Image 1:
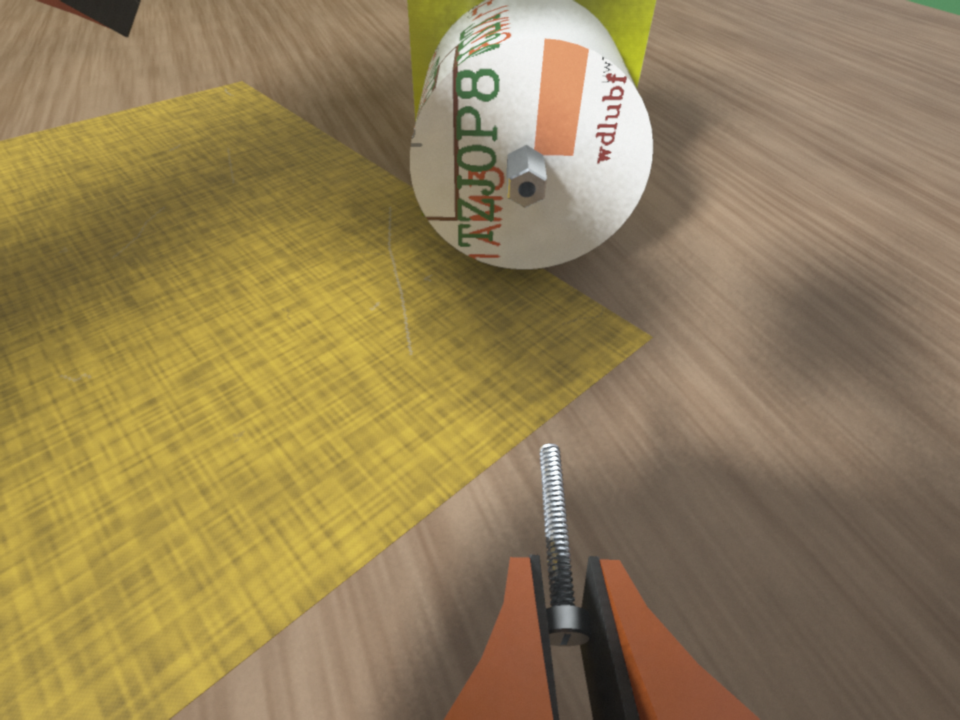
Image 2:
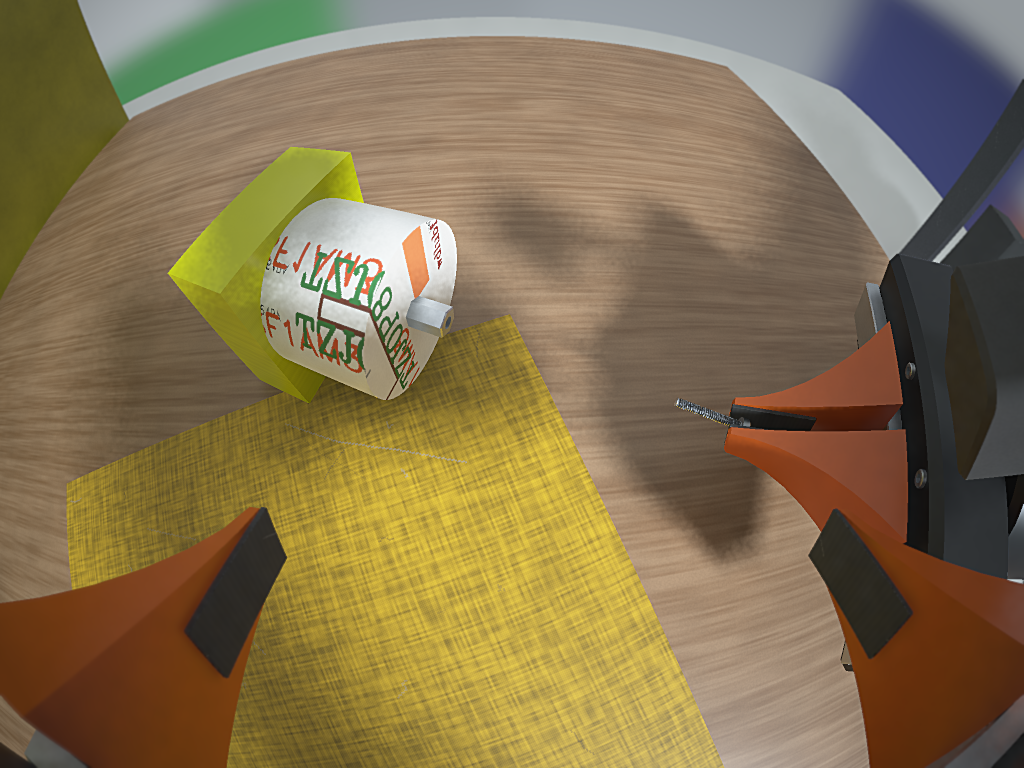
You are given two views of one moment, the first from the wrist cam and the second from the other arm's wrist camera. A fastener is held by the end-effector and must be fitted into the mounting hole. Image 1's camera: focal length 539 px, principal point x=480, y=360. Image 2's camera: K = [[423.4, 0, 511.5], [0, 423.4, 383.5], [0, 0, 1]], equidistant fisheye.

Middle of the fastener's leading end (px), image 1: x=549, y=448
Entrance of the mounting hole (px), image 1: x=526, y=189
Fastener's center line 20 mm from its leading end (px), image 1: x=561, y=593
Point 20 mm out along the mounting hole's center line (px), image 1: x=531, y=237
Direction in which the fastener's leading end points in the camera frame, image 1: [0.02, -0.73, 0.69]
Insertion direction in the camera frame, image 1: [0.02, -0.72, 0.69]
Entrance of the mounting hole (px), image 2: x=448, y=322
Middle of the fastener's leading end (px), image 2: x=676, y=401
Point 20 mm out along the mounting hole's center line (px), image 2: x=508, y=342
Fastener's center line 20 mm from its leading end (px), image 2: x=733, y=423
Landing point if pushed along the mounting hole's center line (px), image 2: x=447, y=321
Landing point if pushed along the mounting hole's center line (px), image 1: x=526, y=187

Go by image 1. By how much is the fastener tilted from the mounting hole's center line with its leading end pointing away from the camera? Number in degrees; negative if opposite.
0

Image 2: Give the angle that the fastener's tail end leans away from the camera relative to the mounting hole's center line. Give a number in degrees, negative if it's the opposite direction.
0
